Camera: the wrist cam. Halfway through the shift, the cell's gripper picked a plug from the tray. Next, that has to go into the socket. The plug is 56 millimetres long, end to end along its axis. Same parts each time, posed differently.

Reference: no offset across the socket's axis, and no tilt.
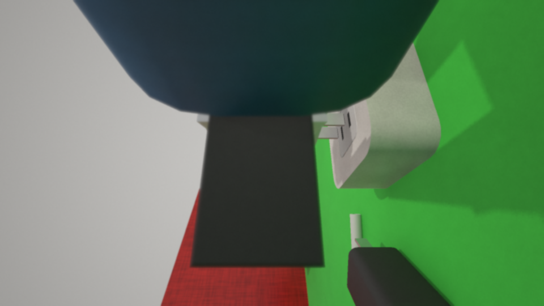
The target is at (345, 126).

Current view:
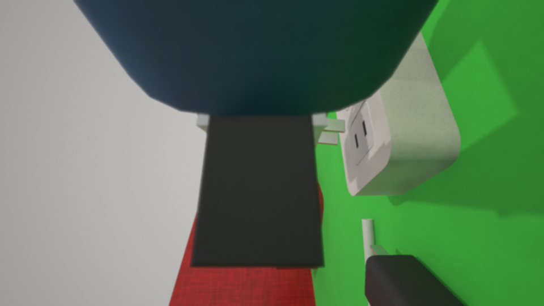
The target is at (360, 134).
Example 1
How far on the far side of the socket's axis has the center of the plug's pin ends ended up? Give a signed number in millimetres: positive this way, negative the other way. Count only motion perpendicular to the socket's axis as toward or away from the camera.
-1.9

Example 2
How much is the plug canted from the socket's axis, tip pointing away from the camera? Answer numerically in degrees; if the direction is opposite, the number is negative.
-3

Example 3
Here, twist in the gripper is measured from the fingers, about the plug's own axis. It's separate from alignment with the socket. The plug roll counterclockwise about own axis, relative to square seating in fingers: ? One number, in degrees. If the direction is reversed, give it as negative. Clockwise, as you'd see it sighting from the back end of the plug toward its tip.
0
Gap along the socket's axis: 9.9 mm

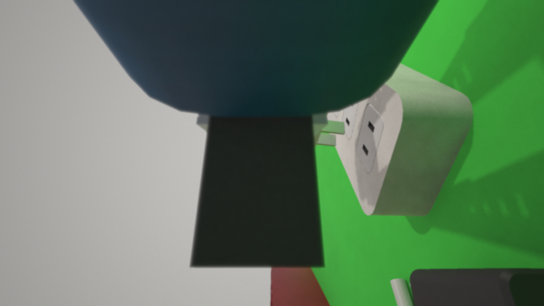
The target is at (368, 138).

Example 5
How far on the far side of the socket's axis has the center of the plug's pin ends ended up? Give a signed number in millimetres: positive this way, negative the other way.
4.3

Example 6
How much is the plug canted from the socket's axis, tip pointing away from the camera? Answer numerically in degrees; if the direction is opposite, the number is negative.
2

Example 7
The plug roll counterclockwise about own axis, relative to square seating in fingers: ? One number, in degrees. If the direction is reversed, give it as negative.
0
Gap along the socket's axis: 12.6 mm

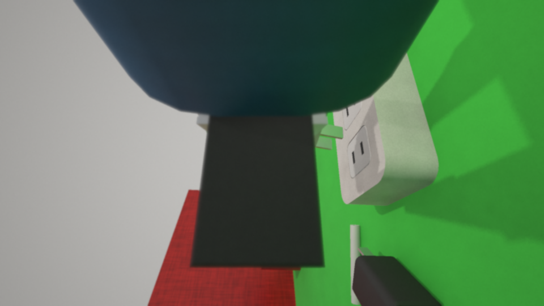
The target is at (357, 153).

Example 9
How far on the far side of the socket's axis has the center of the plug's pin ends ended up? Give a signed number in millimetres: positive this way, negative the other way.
-14.7

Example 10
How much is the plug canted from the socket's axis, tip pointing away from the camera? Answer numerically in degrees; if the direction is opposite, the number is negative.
7

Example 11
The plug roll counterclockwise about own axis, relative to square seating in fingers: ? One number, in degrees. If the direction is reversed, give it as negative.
0
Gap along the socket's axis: 17.7 mm

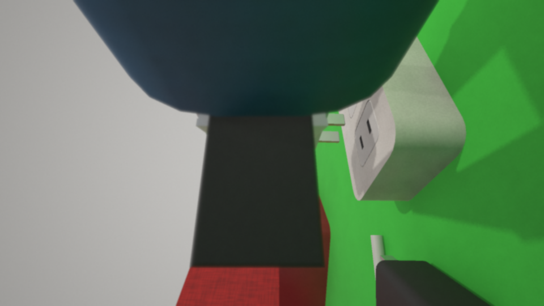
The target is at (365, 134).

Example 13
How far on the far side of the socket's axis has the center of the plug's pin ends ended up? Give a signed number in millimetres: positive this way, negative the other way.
-3.4

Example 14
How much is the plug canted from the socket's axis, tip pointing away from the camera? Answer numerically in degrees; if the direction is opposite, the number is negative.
-1

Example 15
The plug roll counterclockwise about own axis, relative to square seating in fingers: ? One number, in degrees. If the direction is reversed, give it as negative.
10
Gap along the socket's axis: 12.6 mm
